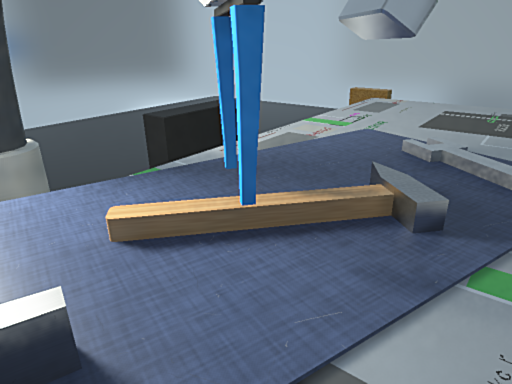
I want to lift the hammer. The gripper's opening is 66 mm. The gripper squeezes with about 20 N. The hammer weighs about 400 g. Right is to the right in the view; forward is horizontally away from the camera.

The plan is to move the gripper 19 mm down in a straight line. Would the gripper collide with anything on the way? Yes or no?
No
